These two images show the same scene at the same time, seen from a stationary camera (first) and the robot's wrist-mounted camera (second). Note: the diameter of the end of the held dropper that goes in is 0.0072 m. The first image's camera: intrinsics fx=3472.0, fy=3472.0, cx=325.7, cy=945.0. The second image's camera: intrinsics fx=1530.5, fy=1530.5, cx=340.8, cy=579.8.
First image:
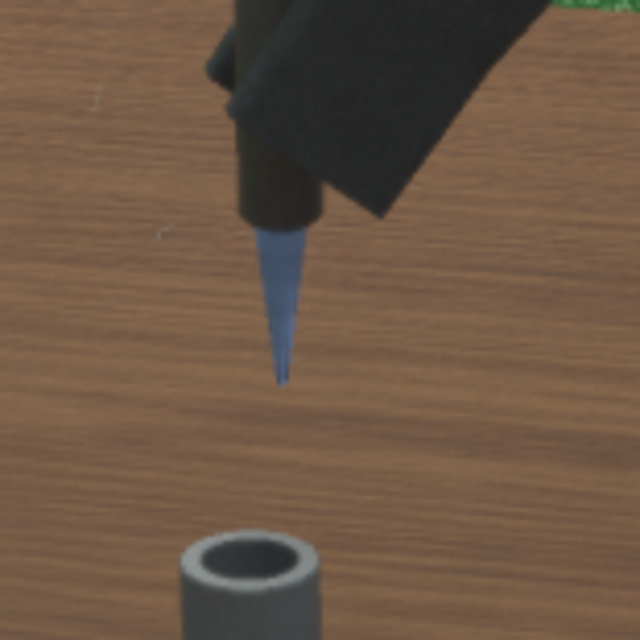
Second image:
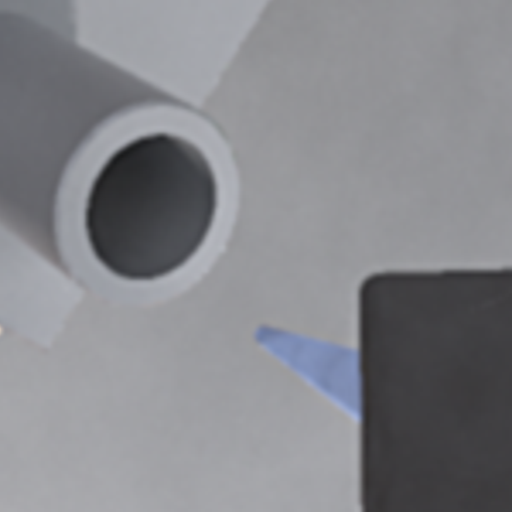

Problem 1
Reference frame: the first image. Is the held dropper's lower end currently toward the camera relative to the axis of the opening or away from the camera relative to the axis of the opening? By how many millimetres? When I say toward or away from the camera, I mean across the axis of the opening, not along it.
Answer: Away, 1 mm
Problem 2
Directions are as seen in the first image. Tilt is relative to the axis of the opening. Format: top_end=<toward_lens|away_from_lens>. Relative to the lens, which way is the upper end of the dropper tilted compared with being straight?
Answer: top_end=toward_lens
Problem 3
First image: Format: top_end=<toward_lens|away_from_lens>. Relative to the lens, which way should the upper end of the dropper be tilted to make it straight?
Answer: top_end=away_from_lens
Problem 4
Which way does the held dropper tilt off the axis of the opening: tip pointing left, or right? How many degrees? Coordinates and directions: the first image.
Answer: Left, 0.2°
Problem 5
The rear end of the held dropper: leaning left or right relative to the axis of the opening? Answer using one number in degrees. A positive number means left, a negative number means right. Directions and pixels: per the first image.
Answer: -0.2
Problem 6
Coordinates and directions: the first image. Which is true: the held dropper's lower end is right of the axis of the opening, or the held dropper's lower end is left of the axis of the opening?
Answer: Right
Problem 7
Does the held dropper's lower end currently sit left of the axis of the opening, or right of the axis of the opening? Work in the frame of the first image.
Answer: Right
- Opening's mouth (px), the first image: x=249, y=559
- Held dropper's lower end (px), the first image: x=282, y=383
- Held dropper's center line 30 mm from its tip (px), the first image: x=280, y=173
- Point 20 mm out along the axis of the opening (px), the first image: x=247, y=421
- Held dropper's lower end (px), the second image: x=262, y=334
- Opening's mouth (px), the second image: x=152, y=208
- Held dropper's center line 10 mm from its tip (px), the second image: x=336, y=371
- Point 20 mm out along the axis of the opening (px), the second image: x=276, y=288
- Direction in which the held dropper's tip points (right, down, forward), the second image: [-0.58, -0.39, 0.72]
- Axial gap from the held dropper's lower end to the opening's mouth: 25 mm
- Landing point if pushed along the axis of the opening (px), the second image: x=107, y=227
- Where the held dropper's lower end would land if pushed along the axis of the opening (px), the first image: x=284, y=556
